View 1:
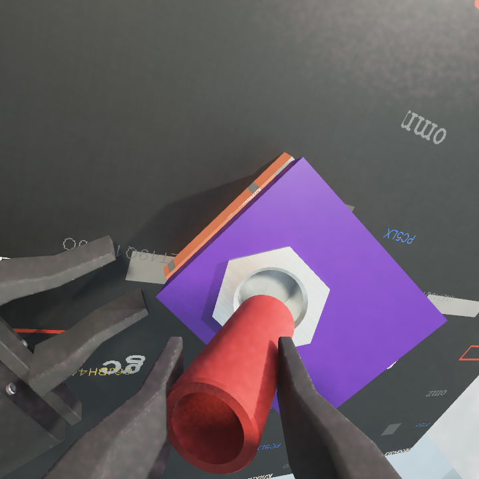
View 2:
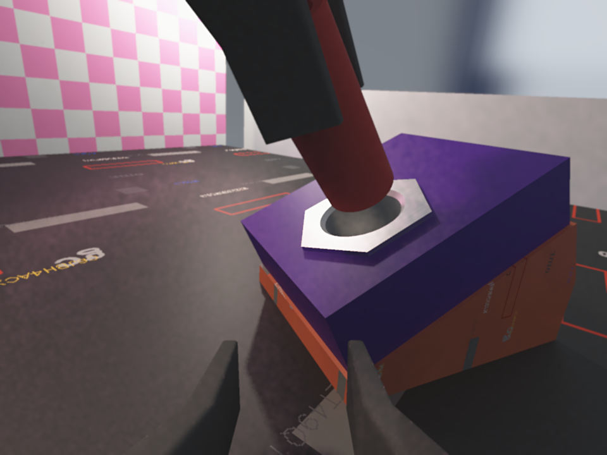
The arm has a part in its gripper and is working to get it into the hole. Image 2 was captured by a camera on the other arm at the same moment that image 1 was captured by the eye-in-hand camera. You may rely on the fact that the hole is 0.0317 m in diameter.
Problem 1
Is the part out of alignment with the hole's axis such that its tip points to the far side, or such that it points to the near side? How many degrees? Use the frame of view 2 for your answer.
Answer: far side, 16°
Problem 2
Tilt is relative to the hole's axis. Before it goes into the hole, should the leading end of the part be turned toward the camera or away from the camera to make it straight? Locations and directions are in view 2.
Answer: toward
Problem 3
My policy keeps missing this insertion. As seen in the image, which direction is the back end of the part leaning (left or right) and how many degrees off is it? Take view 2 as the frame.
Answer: Left, 7 degrees
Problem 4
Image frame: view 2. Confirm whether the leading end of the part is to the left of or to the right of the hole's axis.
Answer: right
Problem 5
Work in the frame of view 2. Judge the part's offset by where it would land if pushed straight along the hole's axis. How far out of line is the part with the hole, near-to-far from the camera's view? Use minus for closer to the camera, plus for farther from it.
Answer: -4.9 mm
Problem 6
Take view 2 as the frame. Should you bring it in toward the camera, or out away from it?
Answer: Out away from it
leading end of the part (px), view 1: (264, 323)
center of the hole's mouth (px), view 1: (270, 303)
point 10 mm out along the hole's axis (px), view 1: (272, 312)
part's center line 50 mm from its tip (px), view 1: (224, 396)
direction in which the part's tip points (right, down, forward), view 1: [0.30, -0.15, 0.94]
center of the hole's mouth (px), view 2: (360, 211)
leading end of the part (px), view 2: (359, 185)
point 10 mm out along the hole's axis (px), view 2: (354, 189)
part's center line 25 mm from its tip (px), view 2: (334, 133)
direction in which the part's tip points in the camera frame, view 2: [0.44, 0.60, 0.67]
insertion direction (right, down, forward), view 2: [0.34, 0.81, 0.47]
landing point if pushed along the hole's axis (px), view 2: (368, 214)
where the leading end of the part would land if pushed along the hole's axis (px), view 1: (262, 310)
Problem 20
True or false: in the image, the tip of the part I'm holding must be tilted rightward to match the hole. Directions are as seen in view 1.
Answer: False
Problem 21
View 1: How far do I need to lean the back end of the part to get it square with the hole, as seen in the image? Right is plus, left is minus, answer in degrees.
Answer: 17°
